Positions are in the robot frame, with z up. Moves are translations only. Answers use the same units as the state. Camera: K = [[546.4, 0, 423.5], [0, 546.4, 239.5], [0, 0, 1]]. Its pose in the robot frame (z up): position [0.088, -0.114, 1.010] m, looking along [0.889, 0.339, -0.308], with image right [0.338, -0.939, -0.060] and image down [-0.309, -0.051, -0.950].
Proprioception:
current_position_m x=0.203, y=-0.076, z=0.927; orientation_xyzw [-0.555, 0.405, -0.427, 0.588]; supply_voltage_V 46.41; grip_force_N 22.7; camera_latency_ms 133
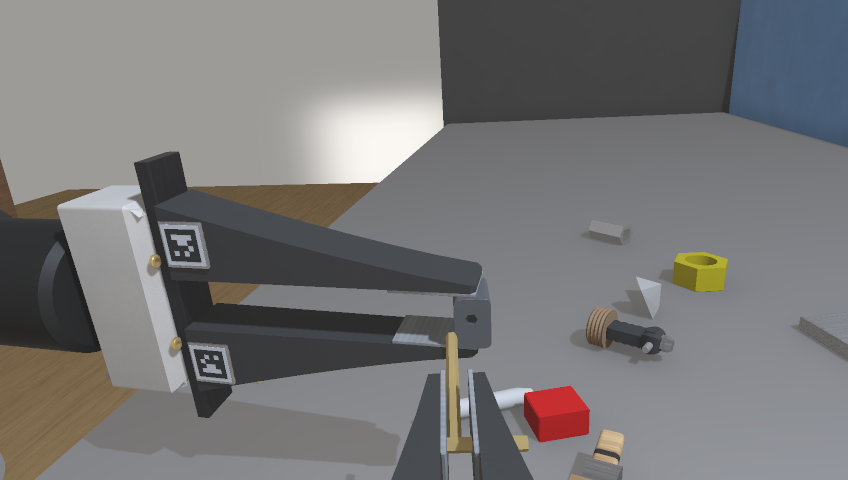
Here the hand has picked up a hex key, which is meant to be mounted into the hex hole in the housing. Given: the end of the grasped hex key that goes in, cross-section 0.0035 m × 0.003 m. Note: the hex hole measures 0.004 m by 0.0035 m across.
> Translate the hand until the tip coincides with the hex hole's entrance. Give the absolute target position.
x=0.213, y=-0.080, z=0.928
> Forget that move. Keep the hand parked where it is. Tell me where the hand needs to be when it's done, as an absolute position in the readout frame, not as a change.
x=0.203, y=-0.076, z=0.927
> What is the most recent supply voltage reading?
46.41 V
